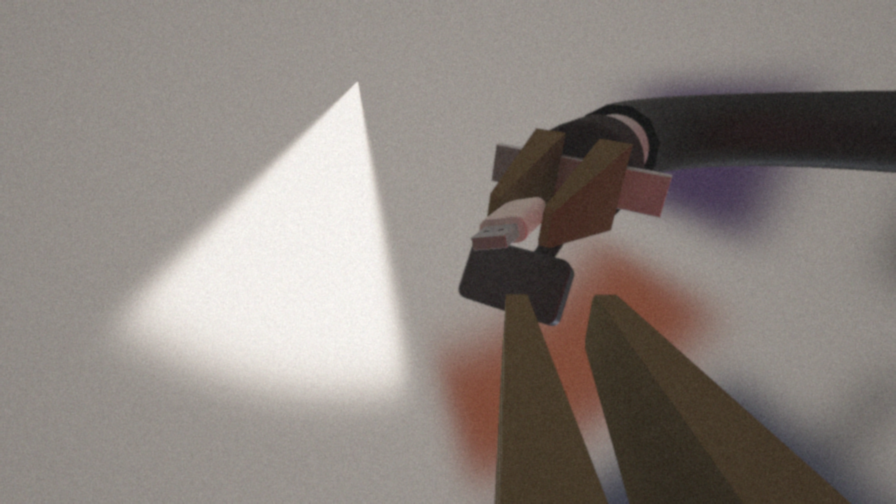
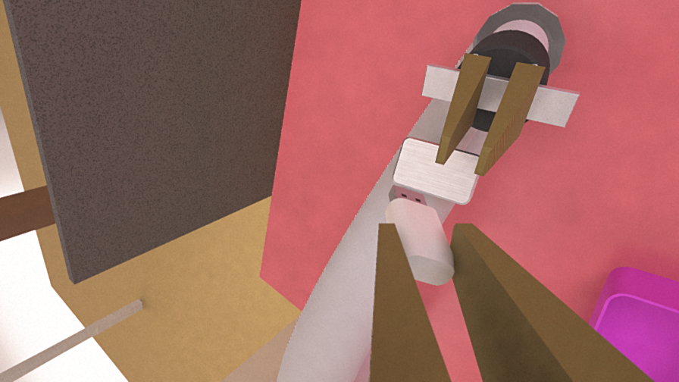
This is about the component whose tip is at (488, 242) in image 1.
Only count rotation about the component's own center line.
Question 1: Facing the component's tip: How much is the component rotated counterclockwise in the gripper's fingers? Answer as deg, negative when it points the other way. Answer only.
20
